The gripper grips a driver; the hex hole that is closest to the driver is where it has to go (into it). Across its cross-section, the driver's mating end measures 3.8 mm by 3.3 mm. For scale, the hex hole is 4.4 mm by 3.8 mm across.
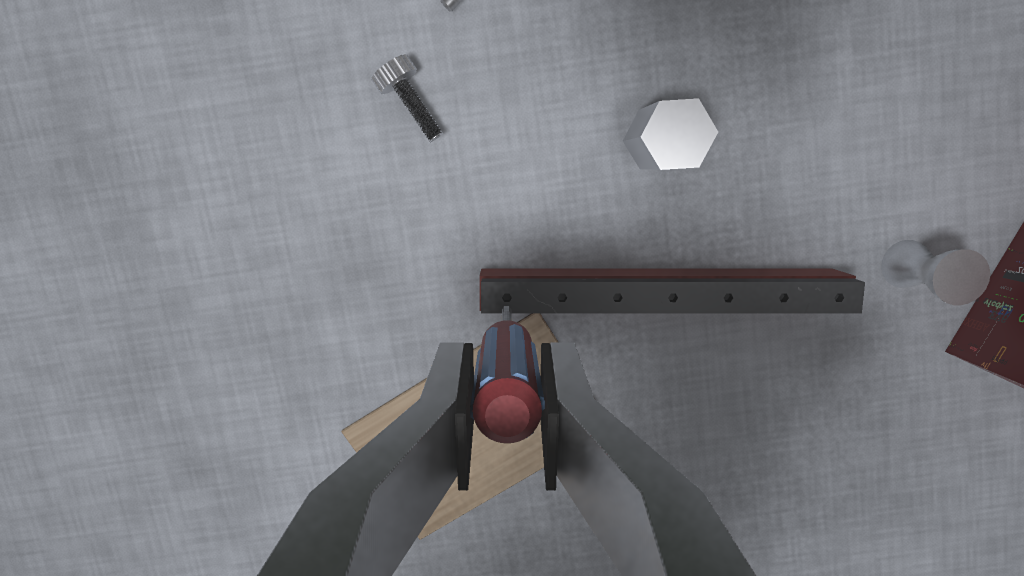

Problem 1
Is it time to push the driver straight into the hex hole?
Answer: Yes. It's lined up and straight, so guide it straight in.
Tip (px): [506, 309]
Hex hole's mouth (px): [506, 297]
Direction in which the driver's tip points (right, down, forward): [0.00, -0.18, 0.98]
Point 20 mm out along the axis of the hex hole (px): [506, 308]
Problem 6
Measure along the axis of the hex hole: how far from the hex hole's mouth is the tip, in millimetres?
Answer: Can't tell exactly when looking along the axis: roughly 16 to 44 mm. A look from the side would settle it.
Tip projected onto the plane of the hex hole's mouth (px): [506, 297]
